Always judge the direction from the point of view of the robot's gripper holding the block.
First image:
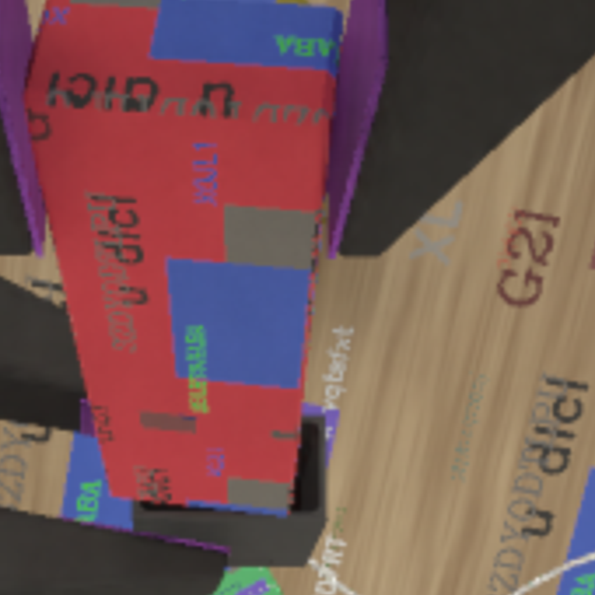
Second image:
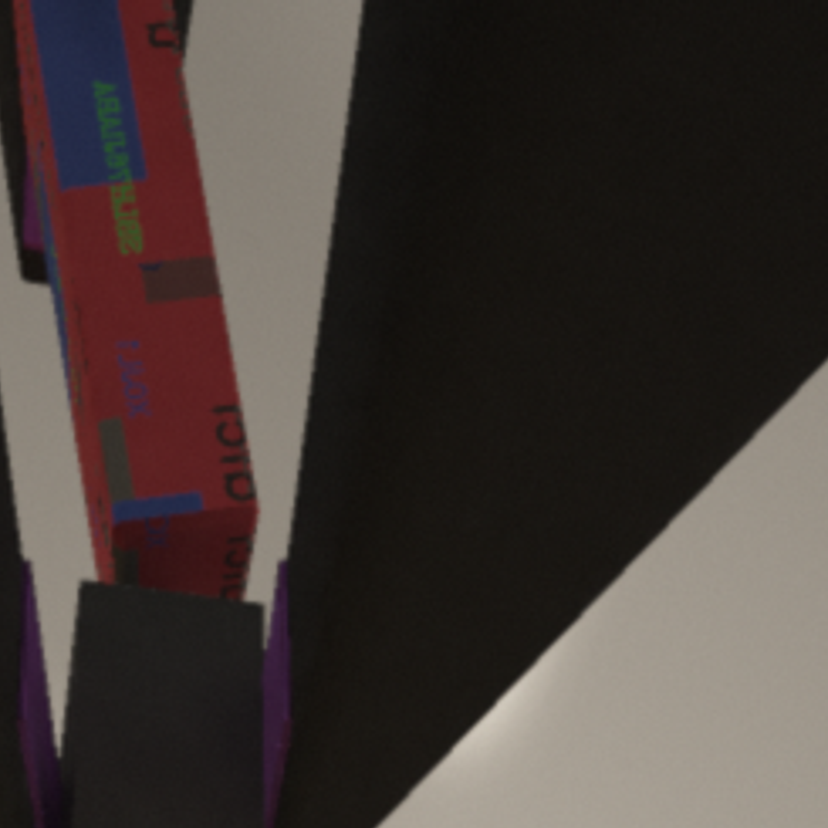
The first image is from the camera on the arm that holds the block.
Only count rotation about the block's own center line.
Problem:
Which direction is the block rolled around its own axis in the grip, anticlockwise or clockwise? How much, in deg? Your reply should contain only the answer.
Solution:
8.0° clockwise

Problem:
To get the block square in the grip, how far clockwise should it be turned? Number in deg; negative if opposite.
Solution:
-8.0

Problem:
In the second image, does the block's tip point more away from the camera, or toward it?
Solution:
toward
